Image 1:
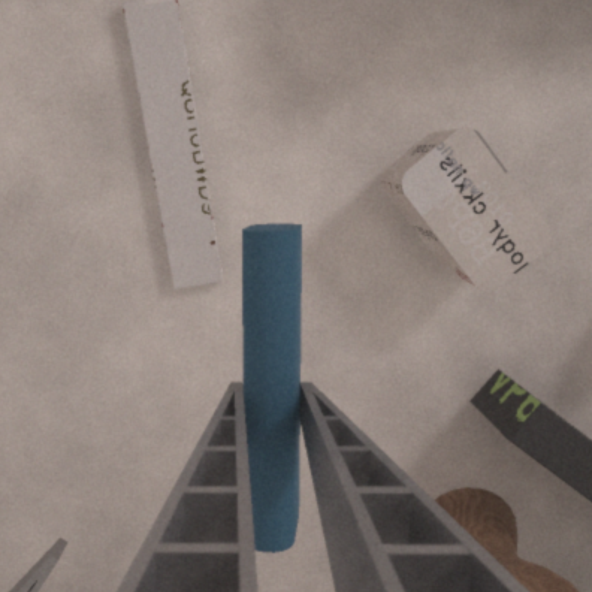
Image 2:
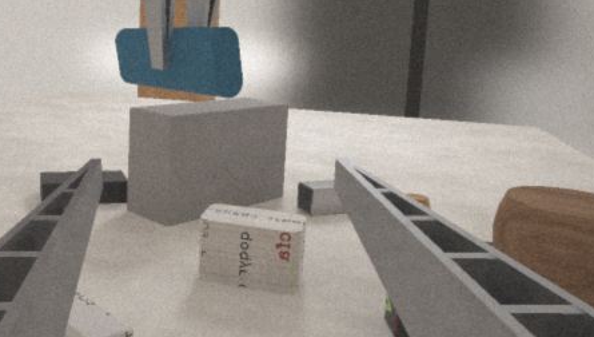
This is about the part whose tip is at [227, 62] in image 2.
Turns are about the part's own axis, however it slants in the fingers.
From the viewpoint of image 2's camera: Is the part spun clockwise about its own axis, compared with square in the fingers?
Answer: No
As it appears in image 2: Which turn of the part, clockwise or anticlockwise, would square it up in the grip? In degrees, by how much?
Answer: Clockwise, 10°
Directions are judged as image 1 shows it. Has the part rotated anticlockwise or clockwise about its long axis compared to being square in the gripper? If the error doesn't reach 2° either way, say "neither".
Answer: Clockwise
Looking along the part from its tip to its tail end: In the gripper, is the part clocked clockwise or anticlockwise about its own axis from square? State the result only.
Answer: Anticlockwise
